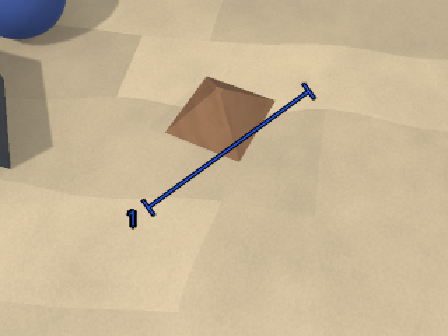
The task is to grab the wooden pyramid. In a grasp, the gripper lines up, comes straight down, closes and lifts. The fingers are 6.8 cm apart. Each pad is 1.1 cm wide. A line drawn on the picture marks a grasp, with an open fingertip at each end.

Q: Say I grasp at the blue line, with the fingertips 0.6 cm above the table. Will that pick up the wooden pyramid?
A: No
